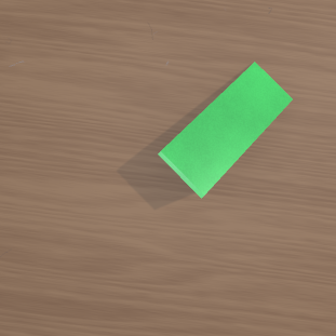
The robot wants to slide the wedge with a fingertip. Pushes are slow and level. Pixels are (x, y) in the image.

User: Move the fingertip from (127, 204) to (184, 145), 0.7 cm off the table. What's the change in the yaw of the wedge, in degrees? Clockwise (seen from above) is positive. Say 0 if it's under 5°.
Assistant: 12
